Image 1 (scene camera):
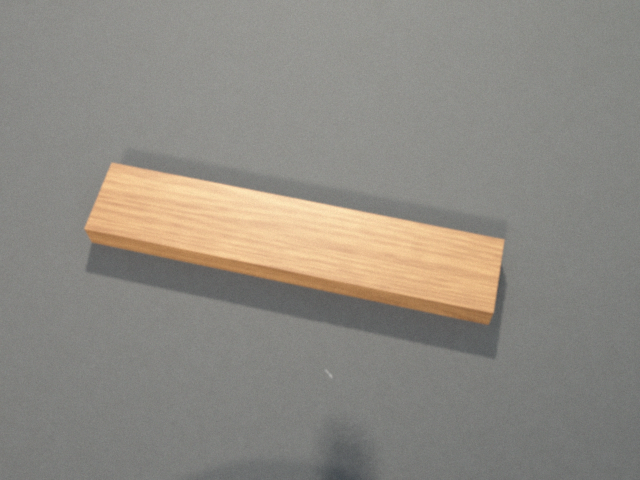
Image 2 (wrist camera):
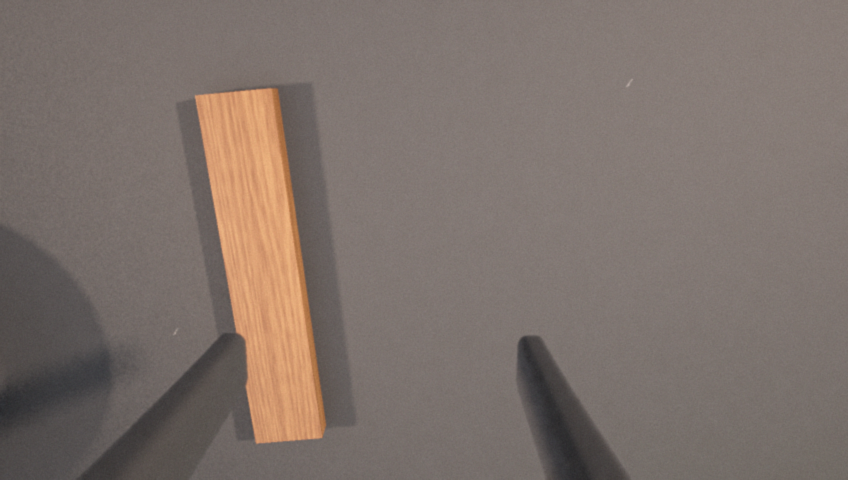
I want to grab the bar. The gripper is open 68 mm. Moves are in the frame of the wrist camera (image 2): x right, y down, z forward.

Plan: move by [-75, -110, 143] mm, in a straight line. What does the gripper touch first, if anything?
The table
